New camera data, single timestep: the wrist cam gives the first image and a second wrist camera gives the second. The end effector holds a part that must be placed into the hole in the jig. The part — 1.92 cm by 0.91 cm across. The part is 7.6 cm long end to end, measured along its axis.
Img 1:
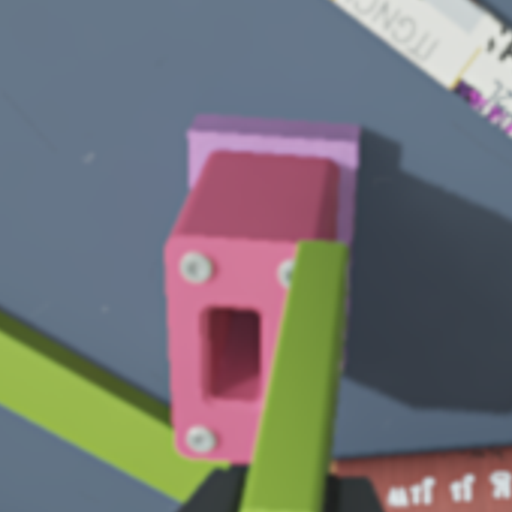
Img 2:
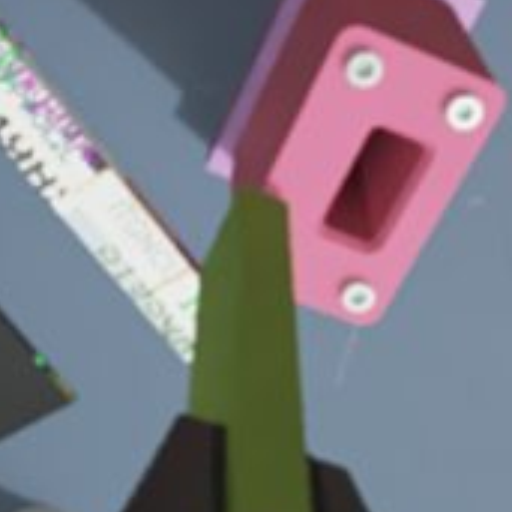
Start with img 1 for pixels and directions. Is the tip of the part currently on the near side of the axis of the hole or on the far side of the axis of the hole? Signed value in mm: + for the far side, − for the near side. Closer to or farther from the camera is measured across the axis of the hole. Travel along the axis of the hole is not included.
-19
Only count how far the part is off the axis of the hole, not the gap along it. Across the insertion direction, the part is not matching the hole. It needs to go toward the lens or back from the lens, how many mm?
Back from the lens, 19 mm.
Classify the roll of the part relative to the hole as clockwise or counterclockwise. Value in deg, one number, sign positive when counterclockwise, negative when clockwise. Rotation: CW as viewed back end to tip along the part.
+1
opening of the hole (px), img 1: [234, 359]
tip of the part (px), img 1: [321, 291]
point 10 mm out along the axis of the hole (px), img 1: [226, 387]
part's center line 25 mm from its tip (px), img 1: [310, 362]
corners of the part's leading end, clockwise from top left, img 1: [297, 239], [349, 242], [345, 340], [295, 337]
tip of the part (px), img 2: [243, 240]
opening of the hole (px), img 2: [373, 189]
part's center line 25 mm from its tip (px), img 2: [242, 324]
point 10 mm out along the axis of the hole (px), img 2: [380, 218]
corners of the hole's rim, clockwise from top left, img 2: [374, 125], [430, 148], [372, 249], [318, 228]
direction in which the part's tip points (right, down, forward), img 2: [0.00, -0.46, 0.89]
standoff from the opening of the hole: 2 mm
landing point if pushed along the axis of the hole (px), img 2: [243, 234]
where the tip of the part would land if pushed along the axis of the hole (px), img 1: [322, 286]
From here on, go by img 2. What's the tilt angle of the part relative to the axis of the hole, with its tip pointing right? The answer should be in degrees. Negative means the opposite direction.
0
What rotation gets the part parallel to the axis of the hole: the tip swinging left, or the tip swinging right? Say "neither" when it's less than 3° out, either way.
neither
